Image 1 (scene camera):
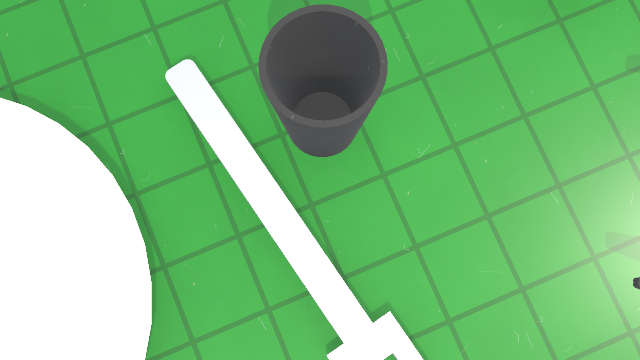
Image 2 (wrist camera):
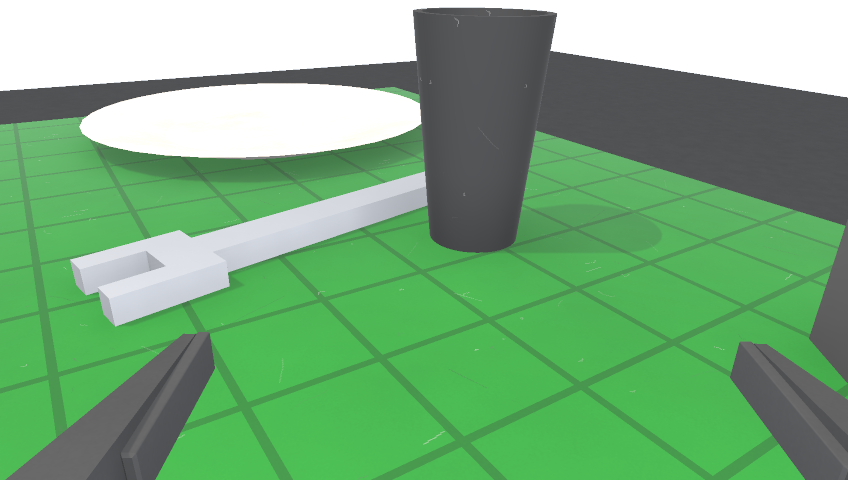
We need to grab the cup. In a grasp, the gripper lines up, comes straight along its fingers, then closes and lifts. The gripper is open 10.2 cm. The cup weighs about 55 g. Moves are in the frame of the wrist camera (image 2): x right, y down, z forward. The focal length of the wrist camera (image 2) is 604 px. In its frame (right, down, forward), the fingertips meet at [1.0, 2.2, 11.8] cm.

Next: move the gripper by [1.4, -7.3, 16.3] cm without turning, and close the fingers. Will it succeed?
Yes

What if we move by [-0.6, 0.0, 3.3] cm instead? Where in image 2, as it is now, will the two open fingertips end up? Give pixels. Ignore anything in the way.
[234, 326] and [642, 333]

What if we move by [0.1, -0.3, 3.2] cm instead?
[262, 314] and [672, 321]

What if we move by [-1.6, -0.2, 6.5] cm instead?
[233, 304] and [570, 310]

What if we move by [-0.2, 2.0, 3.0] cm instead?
[246, 408] and [660, 416]

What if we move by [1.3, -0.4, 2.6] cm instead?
[306, 312] and [732, 320]

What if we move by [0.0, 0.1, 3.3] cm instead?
[259, 328] and [666, 335]
